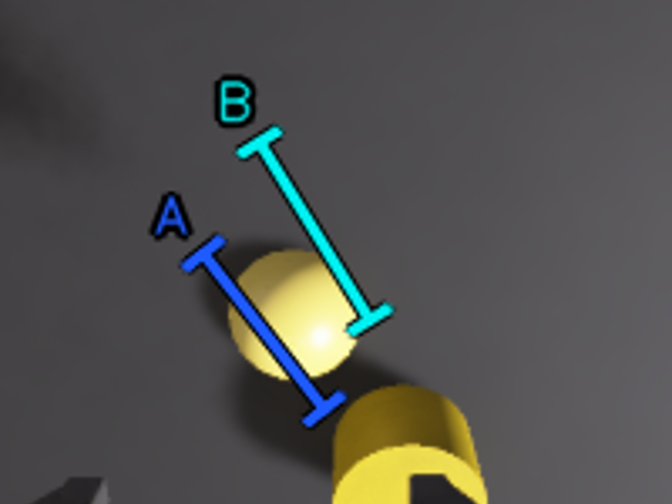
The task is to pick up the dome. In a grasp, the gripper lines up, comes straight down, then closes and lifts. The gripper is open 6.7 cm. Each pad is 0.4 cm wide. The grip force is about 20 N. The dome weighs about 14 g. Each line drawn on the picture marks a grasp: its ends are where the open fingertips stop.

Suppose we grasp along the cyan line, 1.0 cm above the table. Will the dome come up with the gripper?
No.
